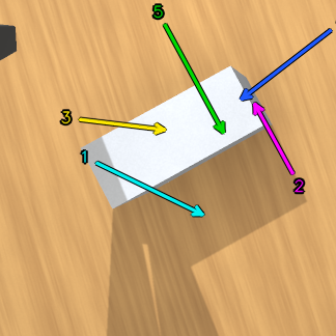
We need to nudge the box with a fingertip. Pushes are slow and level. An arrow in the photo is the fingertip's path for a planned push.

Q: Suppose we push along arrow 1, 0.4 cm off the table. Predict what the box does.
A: It slides, and turns counterclockwise by about 30° (seen from above).
